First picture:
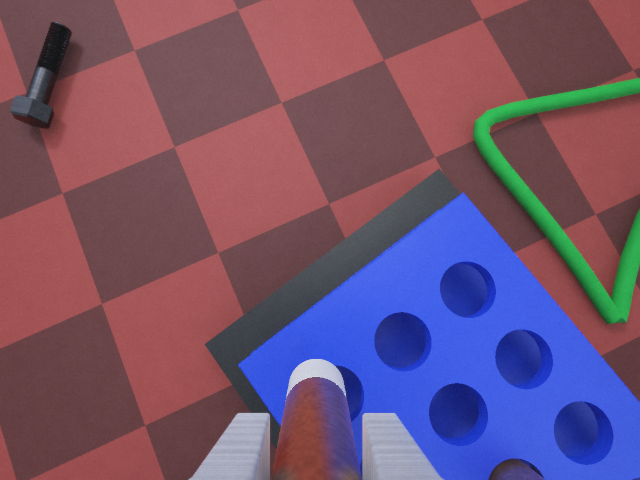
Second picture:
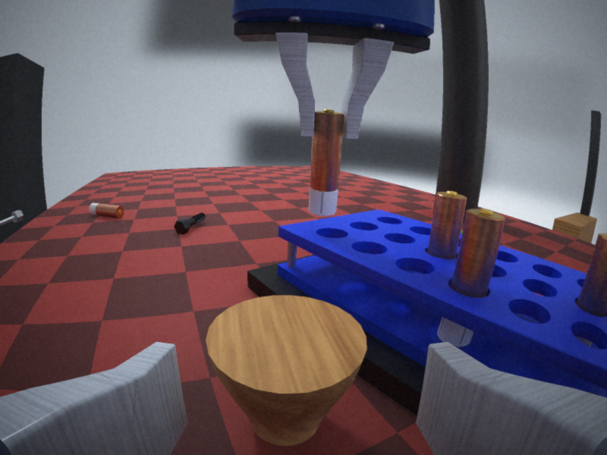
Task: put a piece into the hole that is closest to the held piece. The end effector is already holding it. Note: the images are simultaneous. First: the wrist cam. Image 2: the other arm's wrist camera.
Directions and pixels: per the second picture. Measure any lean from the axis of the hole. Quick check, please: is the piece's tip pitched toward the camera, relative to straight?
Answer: No
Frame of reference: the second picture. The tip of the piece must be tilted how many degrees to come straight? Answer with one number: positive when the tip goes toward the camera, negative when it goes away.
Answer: +9°
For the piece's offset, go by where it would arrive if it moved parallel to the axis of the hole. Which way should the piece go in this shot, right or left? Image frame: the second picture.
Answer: It should go right.
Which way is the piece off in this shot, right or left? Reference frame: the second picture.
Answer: It's off to the left.
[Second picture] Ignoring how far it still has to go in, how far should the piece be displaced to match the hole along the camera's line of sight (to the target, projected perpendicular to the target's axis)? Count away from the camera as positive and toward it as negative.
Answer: -4.3 mm
